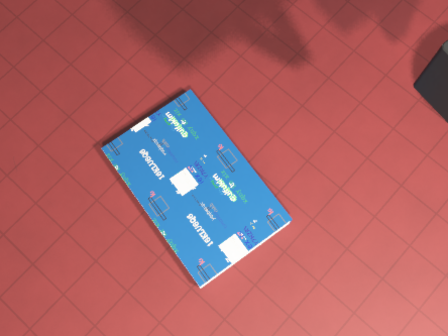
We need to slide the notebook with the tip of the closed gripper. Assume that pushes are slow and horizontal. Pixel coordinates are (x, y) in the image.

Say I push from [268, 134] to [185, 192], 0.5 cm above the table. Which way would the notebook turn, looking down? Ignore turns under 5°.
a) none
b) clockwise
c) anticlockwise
a
